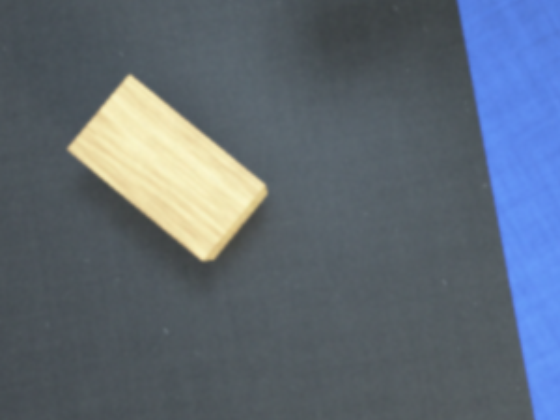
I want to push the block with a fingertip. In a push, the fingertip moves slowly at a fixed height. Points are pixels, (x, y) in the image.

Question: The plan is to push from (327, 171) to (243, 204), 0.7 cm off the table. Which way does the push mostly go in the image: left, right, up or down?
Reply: left

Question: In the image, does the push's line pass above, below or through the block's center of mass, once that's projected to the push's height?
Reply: Below it

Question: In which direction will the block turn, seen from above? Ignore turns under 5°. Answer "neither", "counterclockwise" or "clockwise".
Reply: clockwise
